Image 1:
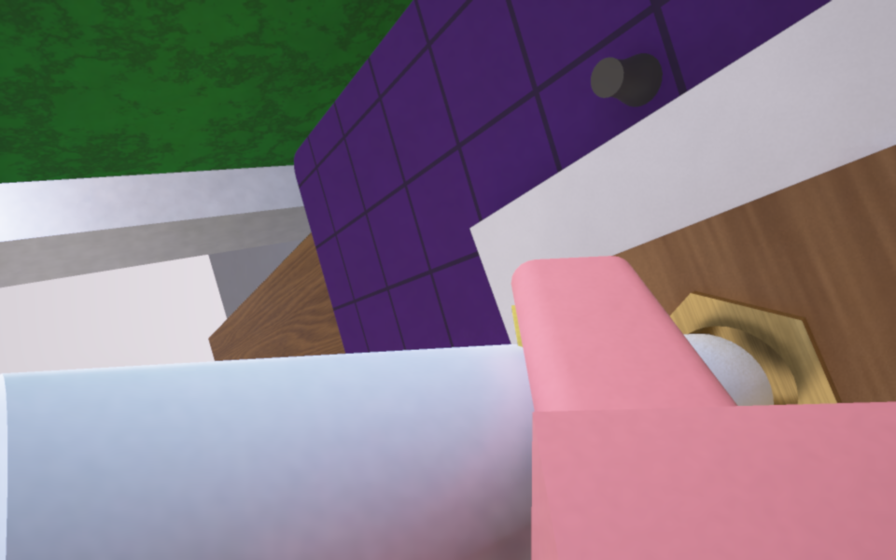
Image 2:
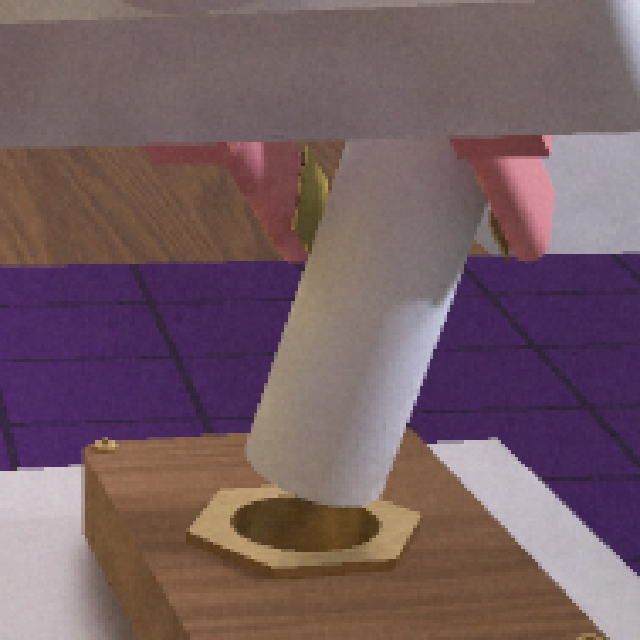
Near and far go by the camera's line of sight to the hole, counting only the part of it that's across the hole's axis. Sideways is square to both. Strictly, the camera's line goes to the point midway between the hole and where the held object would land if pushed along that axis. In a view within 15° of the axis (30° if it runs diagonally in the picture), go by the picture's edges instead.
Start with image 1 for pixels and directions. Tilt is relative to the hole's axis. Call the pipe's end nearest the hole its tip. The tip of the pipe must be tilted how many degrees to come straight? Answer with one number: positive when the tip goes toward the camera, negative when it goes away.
+16°
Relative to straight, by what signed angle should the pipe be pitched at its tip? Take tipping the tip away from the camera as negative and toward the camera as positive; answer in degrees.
+16°
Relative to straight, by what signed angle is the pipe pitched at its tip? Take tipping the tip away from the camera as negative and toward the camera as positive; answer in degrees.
-16°
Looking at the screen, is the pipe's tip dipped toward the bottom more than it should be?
Yes
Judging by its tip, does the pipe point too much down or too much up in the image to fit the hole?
down
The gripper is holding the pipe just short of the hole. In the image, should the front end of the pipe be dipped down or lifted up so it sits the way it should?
up
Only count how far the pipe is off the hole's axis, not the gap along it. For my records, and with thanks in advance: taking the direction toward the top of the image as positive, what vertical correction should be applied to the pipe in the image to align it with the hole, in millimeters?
-1.7 mm
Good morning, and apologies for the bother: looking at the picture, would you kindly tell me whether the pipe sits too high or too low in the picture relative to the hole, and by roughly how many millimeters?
Too high, by 1.7 mm
